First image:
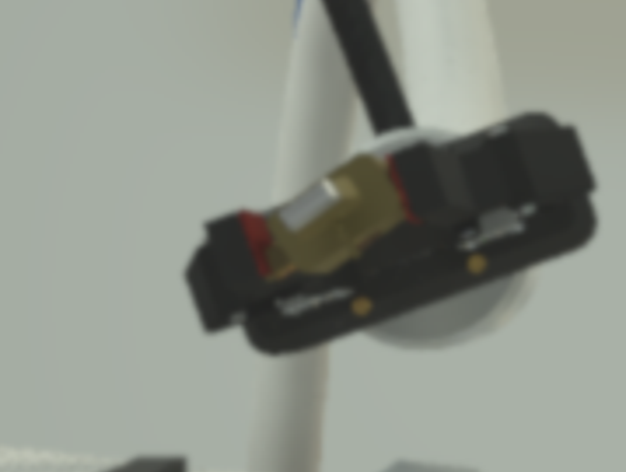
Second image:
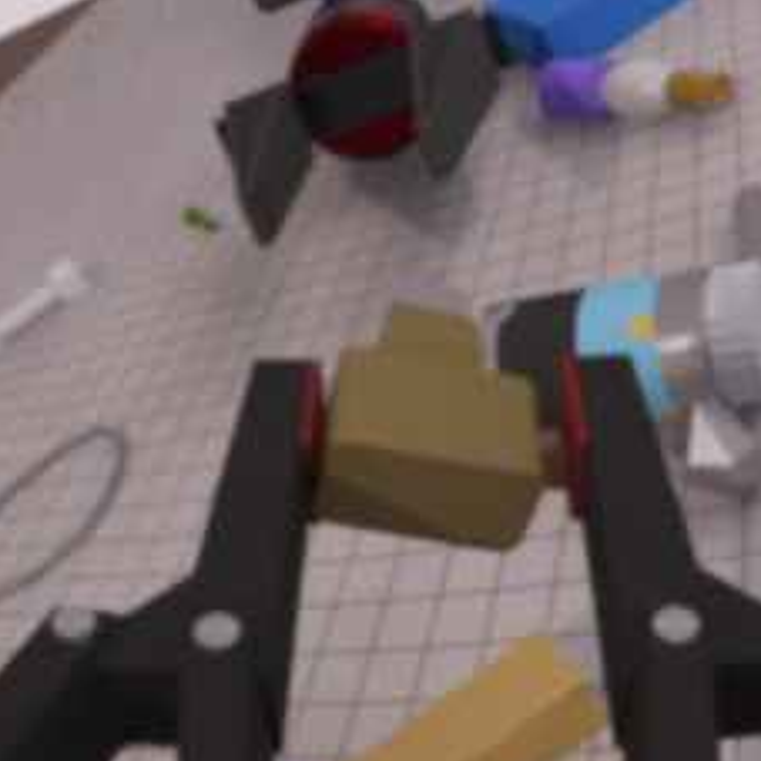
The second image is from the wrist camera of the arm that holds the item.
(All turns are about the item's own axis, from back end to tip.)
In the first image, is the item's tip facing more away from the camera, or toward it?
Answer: Toward
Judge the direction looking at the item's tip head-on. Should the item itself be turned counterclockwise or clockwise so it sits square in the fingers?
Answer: Clockwise
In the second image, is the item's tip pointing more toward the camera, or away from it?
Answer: Away
